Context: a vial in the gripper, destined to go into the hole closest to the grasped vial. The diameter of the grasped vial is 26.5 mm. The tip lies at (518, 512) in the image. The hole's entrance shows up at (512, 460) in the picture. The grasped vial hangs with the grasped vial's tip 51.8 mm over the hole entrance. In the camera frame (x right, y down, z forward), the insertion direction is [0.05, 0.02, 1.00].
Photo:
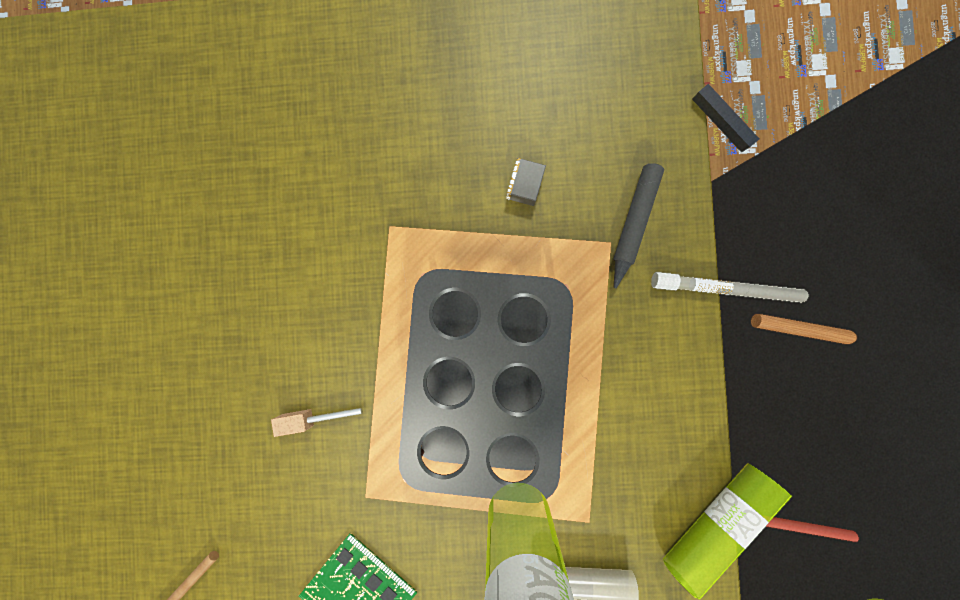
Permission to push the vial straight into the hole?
Yes. It's lined up and straight, so push it straight in.
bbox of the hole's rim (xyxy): [489, 436, 536, 483]
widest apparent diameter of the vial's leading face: 56 px
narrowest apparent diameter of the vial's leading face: 54 px
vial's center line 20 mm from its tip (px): (522, 543)
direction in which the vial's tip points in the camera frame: [0.05, 0.02, 1.00]
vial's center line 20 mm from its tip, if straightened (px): (522, 543)
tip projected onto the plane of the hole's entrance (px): (513, 460)
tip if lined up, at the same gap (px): (518, 512)
